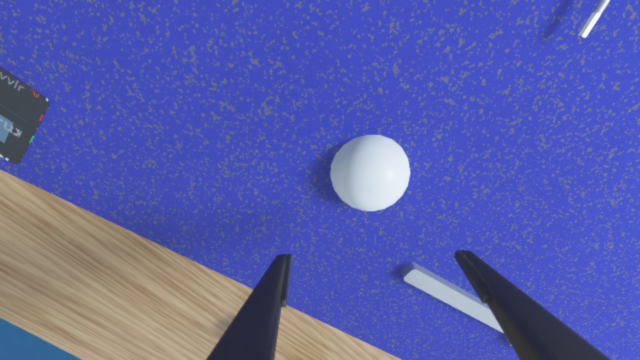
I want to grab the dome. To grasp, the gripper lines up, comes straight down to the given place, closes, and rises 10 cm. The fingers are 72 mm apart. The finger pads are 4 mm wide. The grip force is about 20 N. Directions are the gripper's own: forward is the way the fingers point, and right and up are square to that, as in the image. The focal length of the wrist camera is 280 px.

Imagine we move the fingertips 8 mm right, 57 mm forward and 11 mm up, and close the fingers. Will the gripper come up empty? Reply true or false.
false

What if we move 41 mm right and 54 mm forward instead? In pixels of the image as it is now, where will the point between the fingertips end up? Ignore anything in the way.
[424, 192]

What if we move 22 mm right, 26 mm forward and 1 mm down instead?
[406, 221]
